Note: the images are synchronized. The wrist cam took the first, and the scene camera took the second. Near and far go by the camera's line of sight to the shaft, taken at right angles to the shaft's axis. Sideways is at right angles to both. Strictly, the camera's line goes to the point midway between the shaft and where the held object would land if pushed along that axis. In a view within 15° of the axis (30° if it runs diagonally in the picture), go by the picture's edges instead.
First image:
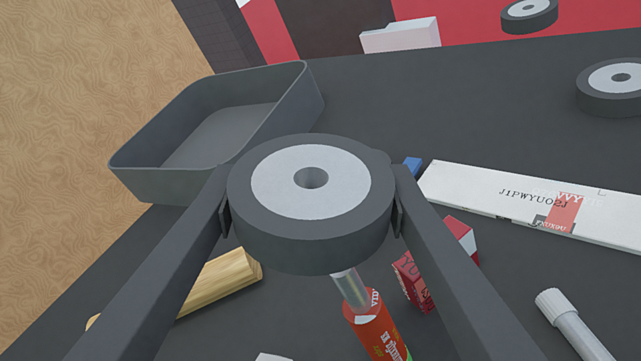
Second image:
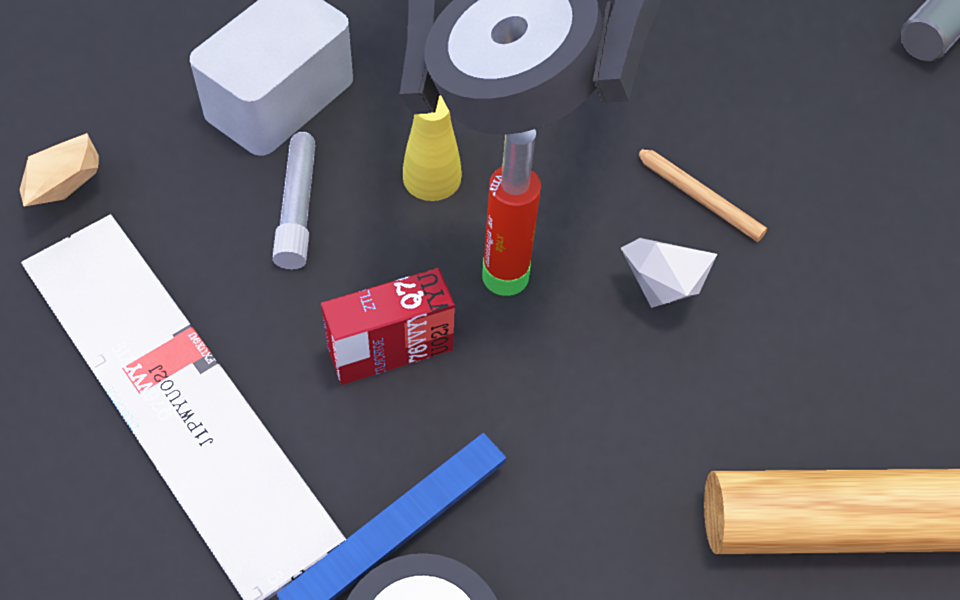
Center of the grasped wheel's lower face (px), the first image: (311, 214)
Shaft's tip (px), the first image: (339, 266)
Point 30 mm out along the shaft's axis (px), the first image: (308, 212)
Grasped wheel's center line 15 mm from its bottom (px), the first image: (311, 178)
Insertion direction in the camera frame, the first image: [0.36, 0.71, 0.60]
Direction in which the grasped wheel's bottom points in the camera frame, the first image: [0.00, 0.78, 0.63]
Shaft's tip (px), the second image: (520, 132)
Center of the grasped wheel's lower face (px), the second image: (525, 69)
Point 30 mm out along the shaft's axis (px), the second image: (527, 64)
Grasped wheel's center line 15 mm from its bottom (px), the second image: (509, 30)
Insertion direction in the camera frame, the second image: [-0.03, 0.51, 0.86]
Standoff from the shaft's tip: 28 mm
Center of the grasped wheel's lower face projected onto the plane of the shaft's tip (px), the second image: (519, 133)
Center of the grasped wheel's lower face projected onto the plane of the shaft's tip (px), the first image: (341, 266)

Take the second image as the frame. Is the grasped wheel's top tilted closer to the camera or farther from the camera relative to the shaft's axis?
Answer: Farther

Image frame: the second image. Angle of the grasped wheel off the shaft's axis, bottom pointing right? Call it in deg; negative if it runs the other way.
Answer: 21.3
